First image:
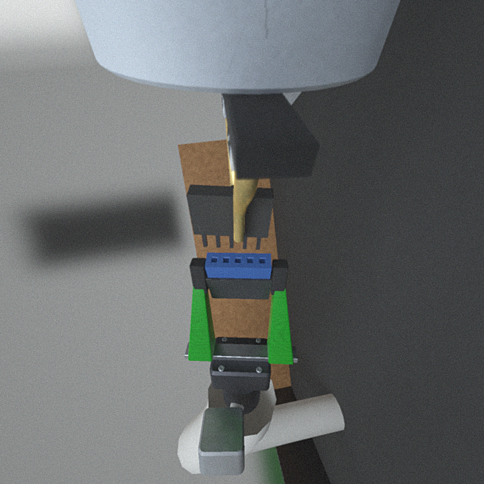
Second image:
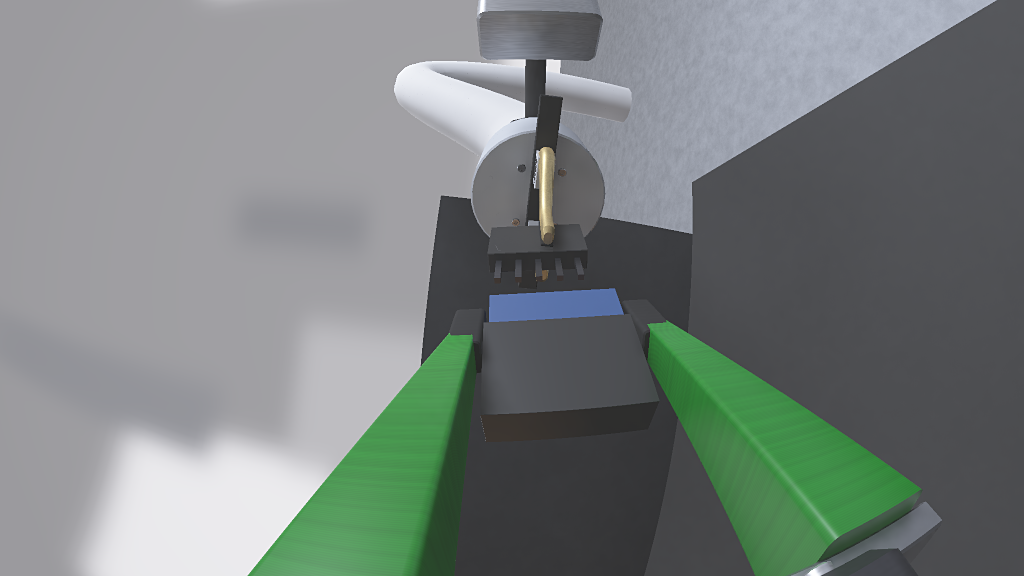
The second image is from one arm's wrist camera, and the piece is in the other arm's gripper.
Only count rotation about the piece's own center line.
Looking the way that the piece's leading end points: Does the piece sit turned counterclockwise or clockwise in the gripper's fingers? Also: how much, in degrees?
Clockwise, 9 degrees
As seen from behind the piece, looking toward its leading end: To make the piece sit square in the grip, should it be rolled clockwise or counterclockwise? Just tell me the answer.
Counterclockwise
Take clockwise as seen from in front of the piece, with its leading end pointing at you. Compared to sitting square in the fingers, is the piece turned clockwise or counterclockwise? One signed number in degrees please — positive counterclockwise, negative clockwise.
9
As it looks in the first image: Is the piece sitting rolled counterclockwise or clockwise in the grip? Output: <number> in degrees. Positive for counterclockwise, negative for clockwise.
-9
